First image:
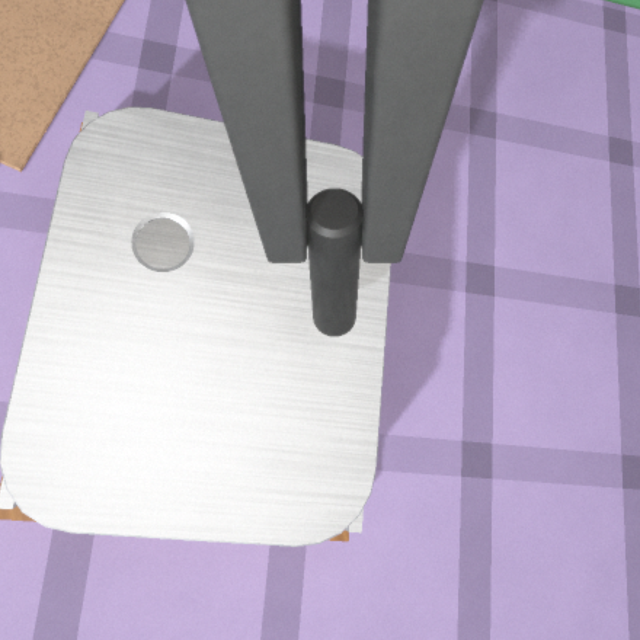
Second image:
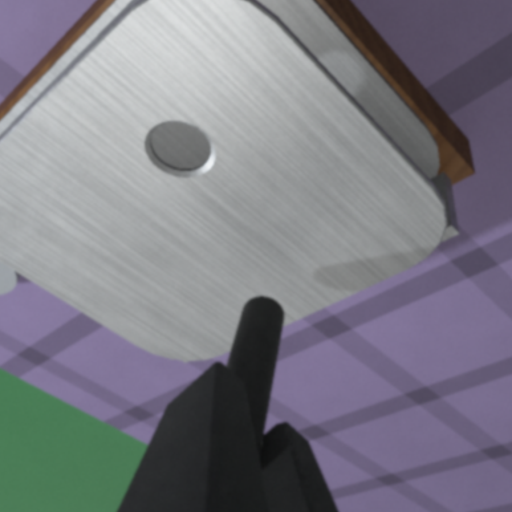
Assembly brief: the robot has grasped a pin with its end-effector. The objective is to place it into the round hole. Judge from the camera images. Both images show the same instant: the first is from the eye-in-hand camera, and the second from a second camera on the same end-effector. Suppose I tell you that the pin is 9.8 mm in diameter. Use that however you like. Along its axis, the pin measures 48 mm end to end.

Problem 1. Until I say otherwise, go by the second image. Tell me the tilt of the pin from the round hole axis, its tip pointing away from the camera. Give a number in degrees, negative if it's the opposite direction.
20
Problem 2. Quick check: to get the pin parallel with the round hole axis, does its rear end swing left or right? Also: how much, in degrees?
right, 5°
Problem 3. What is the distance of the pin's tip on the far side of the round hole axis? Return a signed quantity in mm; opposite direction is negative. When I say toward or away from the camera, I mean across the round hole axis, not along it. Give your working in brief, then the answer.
The second image: tip at (263, 312), round hole at (180, 150)
The first image: tip at (334, 317), round hole at (163, 242)
Let g be the gap along the axis, d the offset away from the second image's camera, and s the offset to the right in the second image
s ≈ 23.9 mm
In the second image it looks 29.5 mm out along the axis: 0.65 g + 0.75 d - 0.11 s = 29.5
In the first image it looks -11.3 mm out along the axis: 0.24 g - 0.78 d + 0.58 s = -11.3
Solving: g = 9.0 mm, d = 35.0 mm
So: 35.0
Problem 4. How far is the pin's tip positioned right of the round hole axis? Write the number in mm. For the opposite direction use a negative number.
23.9
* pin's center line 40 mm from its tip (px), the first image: (334, 231)
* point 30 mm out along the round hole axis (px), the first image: (169, 205)
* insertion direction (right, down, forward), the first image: [-0.27, 0.27, 0.93]
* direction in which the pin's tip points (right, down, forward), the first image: [0.00, 0.51, 0.86]
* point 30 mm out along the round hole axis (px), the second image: (146, 263)
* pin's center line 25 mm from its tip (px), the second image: (248, 379)
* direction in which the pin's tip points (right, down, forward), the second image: [0.14, -0.43, 0.89]
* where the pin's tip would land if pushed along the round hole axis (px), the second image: (267, 282)
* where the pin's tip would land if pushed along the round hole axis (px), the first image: (324, 322)
